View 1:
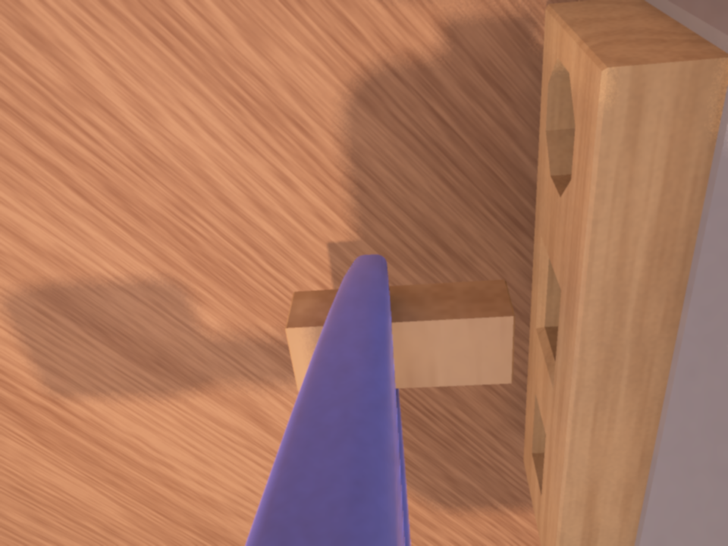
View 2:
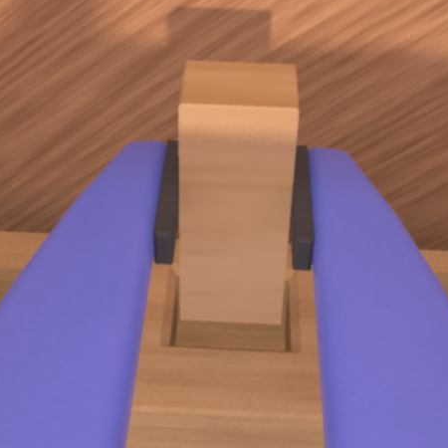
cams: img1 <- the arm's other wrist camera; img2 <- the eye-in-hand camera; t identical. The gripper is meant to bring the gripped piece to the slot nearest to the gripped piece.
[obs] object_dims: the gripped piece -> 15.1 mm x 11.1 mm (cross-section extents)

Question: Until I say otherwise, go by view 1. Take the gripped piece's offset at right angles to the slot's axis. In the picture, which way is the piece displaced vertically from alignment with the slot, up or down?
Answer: Down

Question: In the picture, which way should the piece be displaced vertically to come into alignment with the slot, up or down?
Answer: Up

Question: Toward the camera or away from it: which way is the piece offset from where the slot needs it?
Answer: Toward
